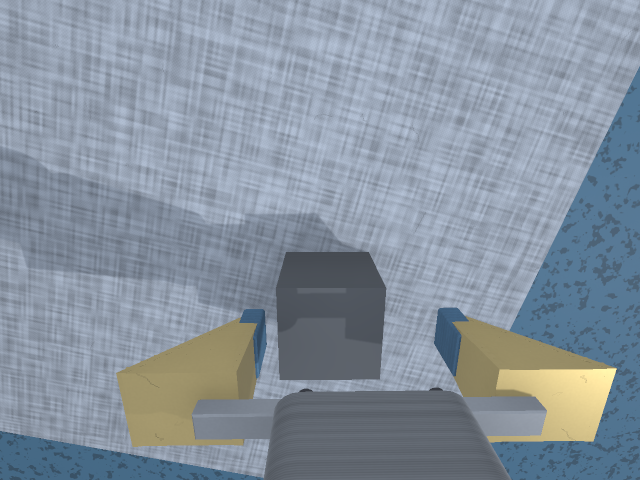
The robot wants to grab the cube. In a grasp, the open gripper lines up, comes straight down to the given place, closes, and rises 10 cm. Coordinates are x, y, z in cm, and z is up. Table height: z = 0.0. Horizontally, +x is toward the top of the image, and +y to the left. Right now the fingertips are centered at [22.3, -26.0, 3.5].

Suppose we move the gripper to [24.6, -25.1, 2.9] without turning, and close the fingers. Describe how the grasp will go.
It's held firmly, and lifts cleanly.
